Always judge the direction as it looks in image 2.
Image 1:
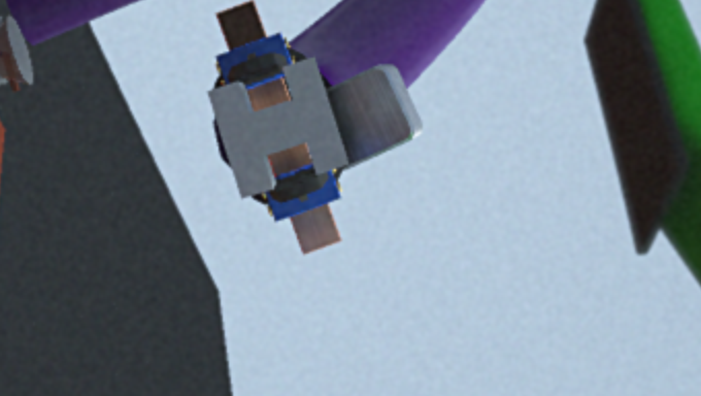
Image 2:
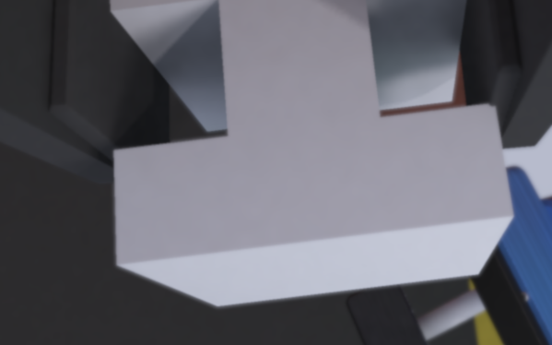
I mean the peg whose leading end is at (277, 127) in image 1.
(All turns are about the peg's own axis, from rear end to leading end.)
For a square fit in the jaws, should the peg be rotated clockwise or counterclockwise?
clockwise

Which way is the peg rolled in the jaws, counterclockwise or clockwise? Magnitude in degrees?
counterclockwise, 2°

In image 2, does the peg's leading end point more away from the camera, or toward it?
away
